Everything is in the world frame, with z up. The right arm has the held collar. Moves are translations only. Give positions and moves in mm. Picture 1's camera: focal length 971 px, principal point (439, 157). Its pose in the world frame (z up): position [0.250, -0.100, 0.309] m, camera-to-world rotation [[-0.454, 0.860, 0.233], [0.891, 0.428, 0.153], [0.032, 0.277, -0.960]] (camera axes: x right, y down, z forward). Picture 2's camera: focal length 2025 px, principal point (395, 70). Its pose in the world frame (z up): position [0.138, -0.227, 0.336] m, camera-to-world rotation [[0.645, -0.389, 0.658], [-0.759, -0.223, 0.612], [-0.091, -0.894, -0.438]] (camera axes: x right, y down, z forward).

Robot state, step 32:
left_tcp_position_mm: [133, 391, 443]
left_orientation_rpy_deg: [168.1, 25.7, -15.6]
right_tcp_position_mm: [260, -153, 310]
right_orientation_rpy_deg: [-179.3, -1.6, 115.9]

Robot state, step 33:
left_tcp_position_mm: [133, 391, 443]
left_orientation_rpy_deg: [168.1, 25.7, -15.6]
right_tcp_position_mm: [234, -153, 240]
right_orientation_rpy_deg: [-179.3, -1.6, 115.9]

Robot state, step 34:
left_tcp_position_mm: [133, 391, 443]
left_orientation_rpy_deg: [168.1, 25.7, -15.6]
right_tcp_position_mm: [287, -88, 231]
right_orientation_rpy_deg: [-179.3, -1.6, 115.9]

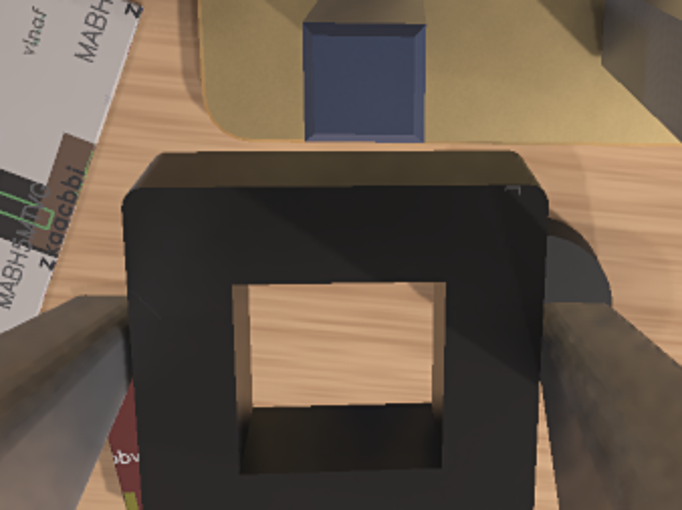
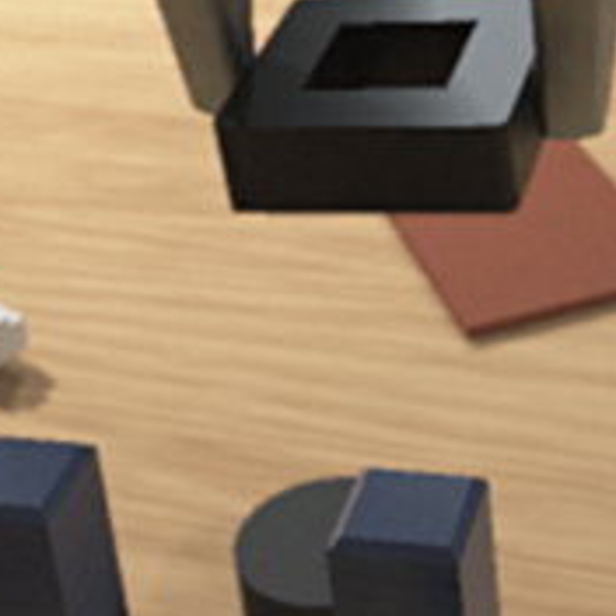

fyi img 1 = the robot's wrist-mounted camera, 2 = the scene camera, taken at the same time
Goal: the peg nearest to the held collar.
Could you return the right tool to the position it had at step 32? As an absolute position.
[260, -153, 310]
